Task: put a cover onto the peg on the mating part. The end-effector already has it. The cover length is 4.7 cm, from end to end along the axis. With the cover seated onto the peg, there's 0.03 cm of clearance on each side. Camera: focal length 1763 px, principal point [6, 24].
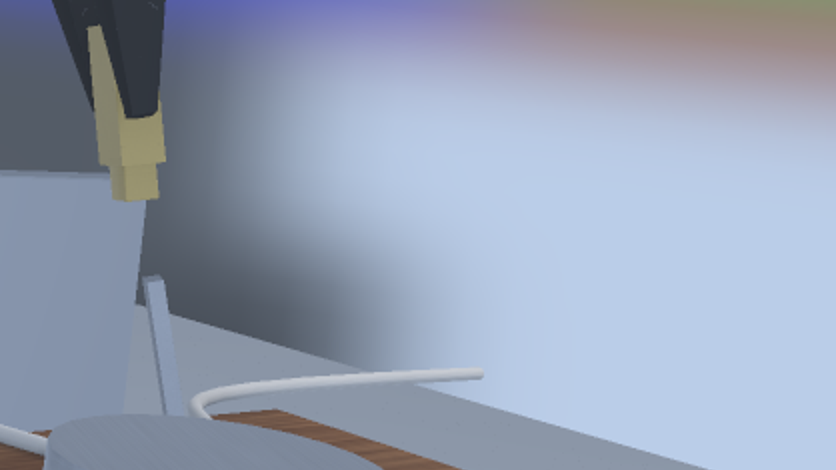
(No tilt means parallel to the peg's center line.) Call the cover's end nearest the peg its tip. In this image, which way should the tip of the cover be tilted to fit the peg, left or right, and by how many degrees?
Right, 3 degrees
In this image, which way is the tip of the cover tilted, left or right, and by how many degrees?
Left, 3 degrees
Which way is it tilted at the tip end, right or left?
left
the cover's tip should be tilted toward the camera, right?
no
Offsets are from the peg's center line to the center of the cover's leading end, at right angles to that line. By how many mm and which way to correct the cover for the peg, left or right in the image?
1.4 mm right
